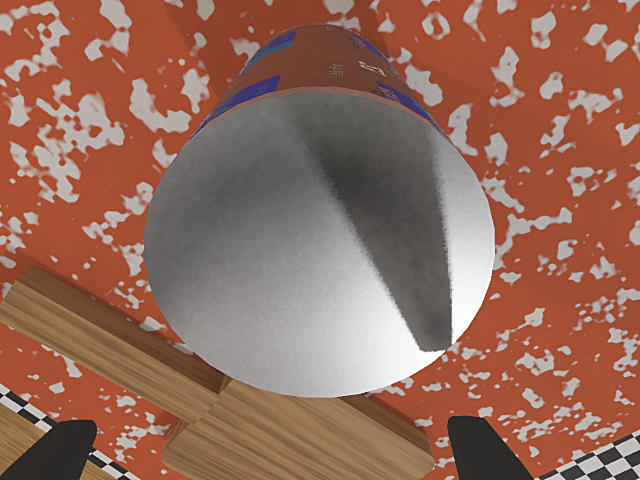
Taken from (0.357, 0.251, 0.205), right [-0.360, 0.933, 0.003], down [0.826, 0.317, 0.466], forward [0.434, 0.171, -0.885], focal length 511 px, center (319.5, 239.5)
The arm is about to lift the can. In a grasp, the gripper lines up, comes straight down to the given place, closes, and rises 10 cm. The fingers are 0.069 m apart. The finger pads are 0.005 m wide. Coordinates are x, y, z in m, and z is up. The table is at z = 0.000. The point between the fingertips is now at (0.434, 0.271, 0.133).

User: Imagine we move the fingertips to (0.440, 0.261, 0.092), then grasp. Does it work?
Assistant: No.

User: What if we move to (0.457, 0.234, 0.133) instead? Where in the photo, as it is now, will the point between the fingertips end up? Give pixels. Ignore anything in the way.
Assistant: (67, 454)

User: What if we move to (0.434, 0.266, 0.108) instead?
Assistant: (263, 337)
